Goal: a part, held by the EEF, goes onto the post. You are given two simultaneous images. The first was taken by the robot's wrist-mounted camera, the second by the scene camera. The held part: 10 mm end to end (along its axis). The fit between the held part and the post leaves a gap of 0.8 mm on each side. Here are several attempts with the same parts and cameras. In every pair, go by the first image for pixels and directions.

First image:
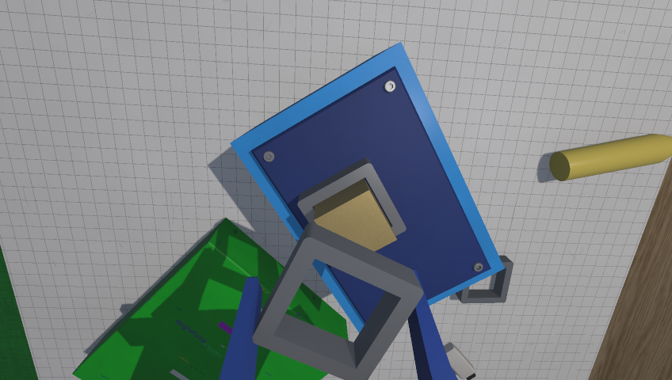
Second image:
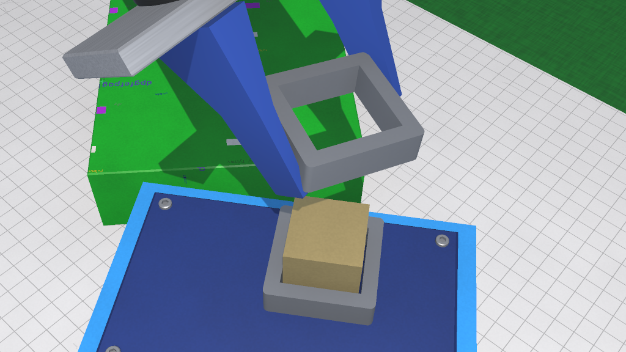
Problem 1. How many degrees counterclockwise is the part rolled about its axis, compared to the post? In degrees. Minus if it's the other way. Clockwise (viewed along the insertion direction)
33
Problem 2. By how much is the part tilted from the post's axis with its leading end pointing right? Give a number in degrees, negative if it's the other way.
1
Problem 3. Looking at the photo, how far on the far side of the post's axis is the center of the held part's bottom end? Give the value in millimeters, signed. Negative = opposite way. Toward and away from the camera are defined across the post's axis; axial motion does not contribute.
4.6
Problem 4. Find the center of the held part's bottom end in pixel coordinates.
(336, 294)
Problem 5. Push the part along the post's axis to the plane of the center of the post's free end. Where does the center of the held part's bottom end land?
(332, 244)

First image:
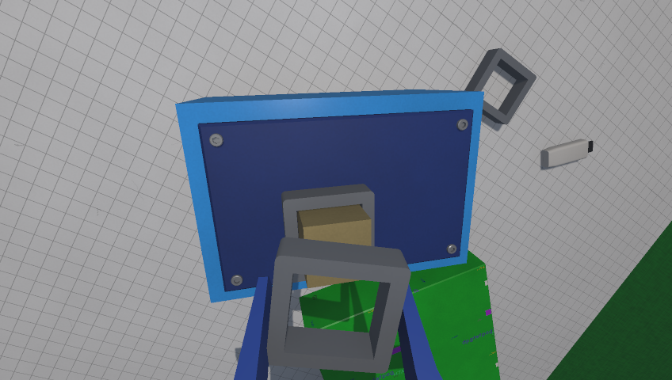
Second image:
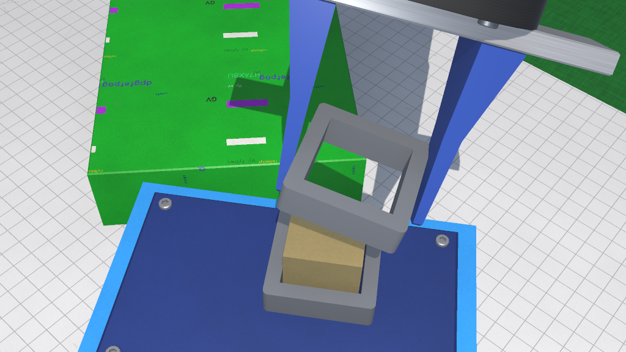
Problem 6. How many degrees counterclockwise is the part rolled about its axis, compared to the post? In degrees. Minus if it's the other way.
-10
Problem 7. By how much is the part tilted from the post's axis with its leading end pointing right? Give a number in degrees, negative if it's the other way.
10
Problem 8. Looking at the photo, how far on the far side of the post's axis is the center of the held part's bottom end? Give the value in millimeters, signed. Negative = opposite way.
1.1
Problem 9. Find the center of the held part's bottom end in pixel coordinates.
(334, 294)
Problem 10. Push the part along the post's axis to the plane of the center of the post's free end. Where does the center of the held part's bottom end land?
(323, 263)

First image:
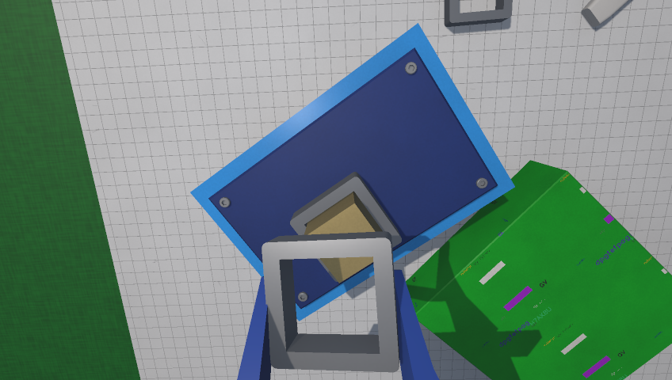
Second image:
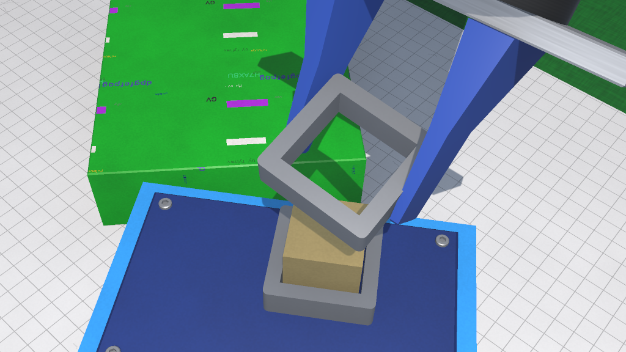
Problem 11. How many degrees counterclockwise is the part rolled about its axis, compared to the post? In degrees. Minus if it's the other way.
-30
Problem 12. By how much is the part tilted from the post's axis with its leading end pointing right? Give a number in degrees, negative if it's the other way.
10
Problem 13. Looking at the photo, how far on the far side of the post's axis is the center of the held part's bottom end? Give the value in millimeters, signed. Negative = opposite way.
1.9
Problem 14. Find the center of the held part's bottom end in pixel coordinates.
(335, 292)
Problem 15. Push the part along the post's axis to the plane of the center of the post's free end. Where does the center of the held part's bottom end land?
(337, 249)
